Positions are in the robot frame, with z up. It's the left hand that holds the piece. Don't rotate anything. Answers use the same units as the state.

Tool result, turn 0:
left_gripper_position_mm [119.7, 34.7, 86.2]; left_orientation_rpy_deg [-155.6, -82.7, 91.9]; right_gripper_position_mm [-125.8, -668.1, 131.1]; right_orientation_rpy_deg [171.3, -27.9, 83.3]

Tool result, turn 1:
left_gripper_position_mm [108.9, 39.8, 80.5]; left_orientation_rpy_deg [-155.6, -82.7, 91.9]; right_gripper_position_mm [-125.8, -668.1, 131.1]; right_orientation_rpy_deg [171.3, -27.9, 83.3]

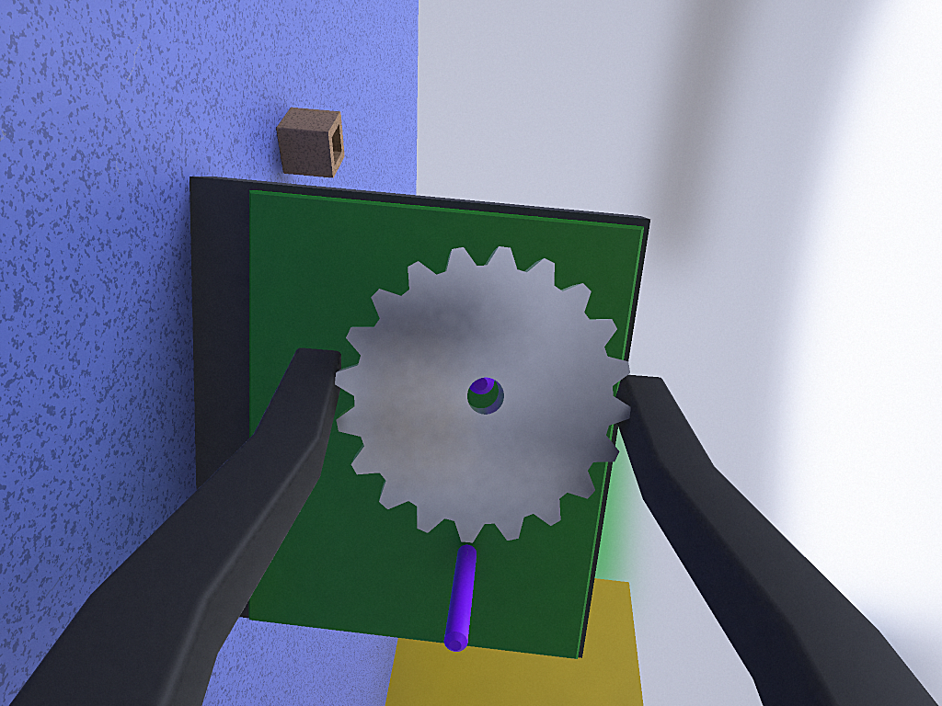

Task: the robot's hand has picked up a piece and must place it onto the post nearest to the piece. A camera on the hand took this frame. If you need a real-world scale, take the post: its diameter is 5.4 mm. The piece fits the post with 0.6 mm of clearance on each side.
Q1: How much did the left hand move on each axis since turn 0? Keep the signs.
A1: [-10.8, 5.1, -5.7]
